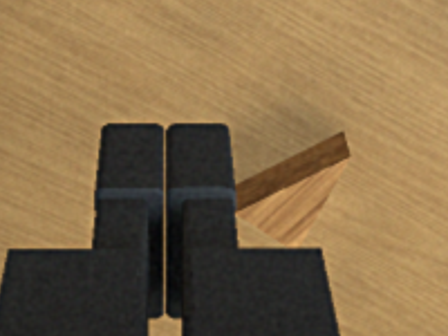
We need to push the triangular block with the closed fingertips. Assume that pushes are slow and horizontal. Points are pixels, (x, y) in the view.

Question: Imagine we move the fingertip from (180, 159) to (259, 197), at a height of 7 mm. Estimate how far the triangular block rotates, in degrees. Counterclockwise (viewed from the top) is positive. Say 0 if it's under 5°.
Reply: 39
